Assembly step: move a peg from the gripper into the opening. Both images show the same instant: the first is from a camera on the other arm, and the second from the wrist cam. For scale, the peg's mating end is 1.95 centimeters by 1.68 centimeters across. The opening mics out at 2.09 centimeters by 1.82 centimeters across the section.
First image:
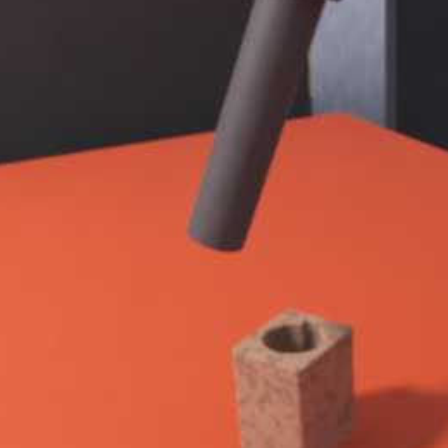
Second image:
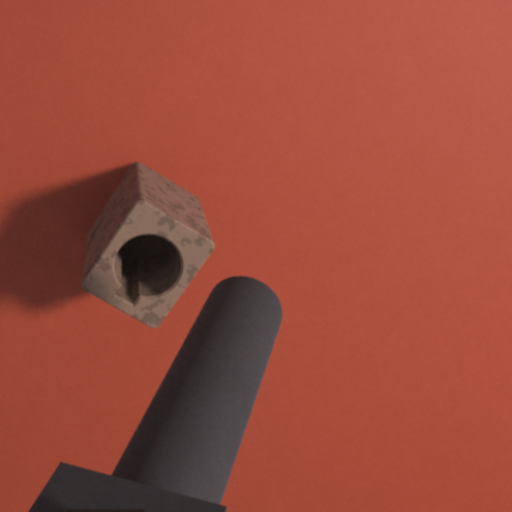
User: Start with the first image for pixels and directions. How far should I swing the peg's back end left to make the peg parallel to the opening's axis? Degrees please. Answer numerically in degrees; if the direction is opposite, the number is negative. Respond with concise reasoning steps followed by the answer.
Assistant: Tip at (214, 239)
50 mm back along its center line: (270, 65)
If it were straight, that would be at (197, 57)
The difference has a component of 71.2 px right
At about 3.91 px/mm, that's 71.2 / 3.91 = 18.2 mm
Its back end leans asin(18.2 / 50) = 21° that way, so its tip points left
So: 21
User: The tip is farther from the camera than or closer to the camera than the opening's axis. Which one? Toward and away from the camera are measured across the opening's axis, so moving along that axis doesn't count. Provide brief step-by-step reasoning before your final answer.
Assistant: The first image: tip at (214, 239), opening at (293, 337)
The second image: tip at (245, 308), opening at (147, 266)
Let g be the gap along the axis, d the offset away from the first image's camera, and s the offset to the right in the first image
s ≈ -20.7 mm
In the first image it looks 28.1 mm out along the axis: 0.87 g + 0.48 d + 0.03 s = 28.1
In the second image it looks 11.5 mm out along the axis: 0.4 g + 0.92 d + 0.01 s = 11.5
Solving: g = 34.2 mm, d = -2.1 mm
So: closer
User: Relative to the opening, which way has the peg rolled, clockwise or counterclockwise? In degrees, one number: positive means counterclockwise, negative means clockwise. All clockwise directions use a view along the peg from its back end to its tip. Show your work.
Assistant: Across its tip, its midline runs from (188, 231) to (241, 248)
Matched to the opening, that would run from (194, 228) to (235, 252)
So it's rolled about 32° counterclockwise
So: 32
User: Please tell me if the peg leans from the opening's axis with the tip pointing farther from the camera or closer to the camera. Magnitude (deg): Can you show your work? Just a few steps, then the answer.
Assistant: If it were straight, the peg would be seen about 69° from end-on
It's seen about 70° from end-on
Its back end leans 70 - 69 = 1° farther from the camera, so its tip points closer to the camera
So: closer, 1 degree
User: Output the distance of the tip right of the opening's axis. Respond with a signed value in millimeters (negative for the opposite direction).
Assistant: -20.7
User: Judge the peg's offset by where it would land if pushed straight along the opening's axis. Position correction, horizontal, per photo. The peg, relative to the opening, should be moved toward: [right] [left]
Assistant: Right
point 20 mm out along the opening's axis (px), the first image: (290, 276)
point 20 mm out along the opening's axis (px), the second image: (151, 299)
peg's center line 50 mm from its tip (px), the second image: (182, 452)
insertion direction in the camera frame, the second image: [0.00, -0.33, 0.94]
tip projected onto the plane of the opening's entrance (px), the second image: (223, 251)
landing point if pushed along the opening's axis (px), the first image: (224, 345)
